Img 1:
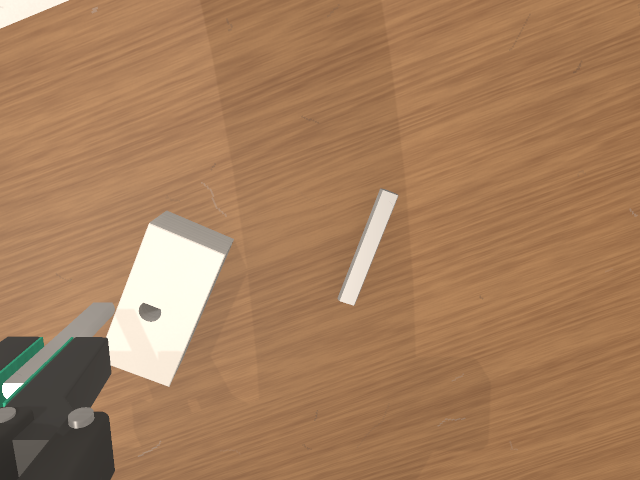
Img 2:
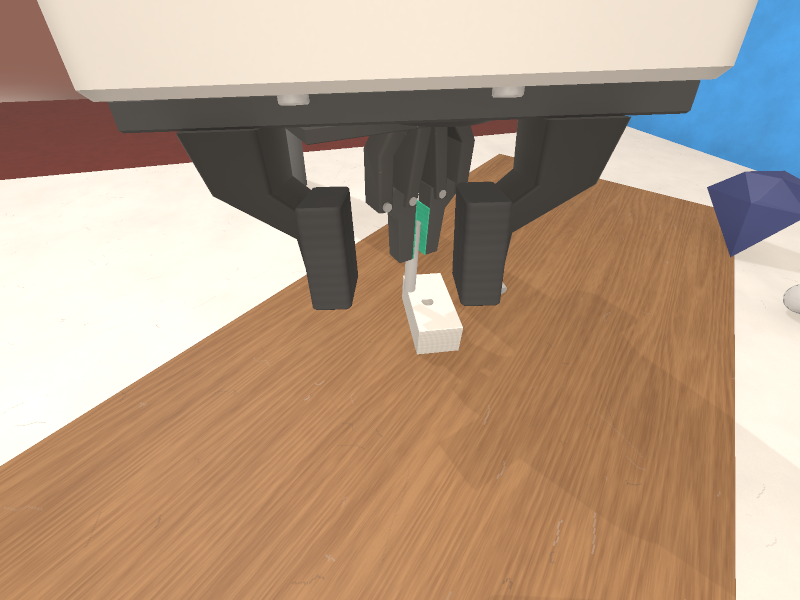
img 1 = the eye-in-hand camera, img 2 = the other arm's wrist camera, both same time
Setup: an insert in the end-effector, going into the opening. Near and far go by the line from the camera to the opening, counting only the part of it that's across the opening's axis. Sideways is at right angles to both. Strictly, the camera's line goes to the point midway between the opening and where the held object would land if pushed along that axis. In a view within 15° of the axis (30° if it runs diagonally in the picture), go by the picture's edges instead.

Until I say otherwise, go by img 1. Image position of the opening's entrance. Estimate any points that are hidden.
(150, 311)
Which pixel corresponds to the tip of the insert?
(103, 308)
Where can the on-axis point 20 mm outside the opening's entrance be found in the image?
(130, 336)
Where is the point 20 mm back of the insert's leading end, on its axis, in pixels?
(75, 335)
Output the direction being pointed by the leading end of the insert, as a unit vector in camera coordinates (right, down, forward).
[-0.03, -0.26, 0.96]
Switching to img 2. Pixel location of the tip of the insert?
(409, 288)
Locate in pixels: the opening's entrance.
(427, 301)
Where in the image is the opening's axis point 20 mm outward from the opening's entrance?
(430, 278)
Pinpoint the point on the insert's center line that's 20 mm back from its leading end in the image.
(411, 263)
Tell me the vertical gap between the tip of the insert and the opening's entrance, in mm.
12 mm
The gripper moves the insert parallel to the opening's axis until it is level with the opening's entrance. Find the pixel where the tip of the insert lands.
(408, 302)
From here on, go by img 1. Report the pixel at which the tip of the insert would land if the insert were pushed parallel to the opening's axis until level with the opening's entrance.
(116, 295)
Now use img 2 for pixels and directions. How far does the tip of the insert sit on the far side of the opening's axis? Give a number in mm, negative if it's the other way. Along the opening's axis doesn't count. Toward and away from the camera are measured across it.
-2
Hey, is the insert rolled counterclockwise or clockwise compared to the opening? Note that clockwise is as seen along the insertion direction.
counterclockwise
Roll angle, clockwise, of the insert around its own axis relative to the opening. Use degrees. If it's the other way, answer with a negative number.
-23
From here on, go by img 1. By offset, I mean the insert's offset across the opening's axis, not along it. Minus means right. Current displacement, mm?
13 mm
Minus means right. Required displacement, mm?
-13 mm
